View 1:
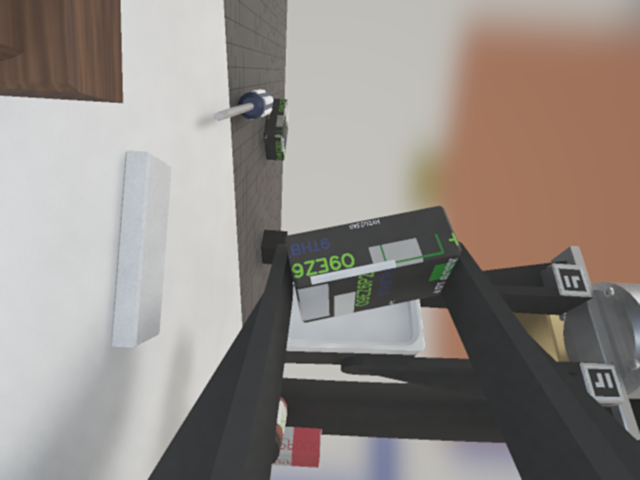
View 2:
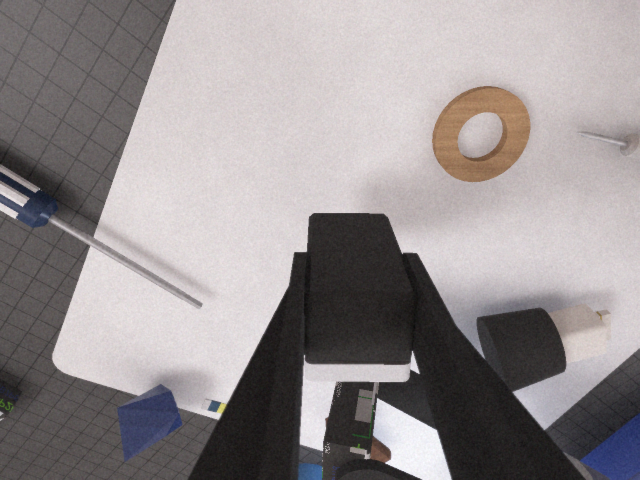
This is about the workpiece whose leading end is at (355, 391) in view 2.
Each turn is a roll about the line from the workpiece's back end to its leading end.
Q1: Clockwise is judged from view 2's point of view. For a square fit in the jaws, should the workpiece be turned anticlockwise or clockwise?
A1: Anticlockwise
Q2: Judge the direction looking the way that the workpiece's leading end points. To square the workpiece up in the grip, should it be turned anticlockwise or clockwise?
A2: Clockwise
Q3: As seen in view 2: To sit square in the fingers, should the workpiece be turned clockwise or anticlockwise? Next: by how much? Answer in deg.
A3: 11.6° anticlockwise
